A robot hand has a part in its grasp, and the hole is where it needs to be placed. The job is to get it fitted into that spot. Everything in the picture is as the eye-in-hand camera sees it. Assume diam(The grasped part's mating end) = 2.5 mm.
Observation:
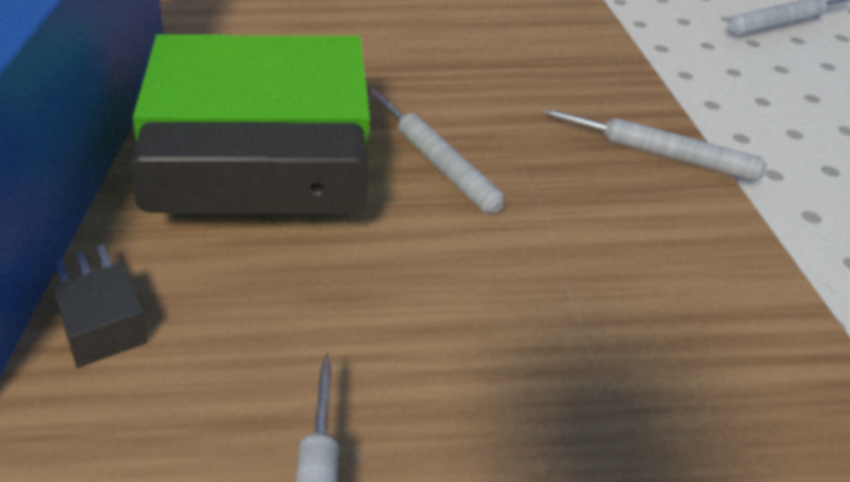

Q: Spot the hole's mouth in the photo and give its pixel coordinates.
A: (317, 189)
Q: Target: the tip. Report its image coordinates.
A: (327, 353)
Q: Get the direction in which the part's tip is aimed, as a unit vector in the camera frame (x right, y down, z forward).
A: [0.09, -0.58, 0.81]
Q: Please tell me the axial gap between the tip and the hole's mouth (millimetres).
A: 42.4
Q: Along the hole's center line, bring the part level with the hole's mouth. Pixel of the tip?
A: (323, 211)
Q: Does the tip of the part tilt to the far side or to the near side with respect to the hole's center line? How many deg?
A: 0 deg
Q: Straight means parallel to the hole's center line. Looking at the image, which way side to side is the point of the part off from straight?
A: Right
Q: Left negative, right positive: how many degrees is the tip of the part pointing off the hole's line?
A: 5°
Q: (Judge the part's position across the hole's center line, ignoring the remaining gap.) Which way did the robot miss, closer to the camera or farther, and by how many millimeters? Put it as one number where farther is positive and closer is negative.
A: +7.6 mm
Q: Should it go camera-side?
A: Yes.
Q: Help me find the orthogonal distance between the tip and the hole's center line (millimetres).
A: 7.8
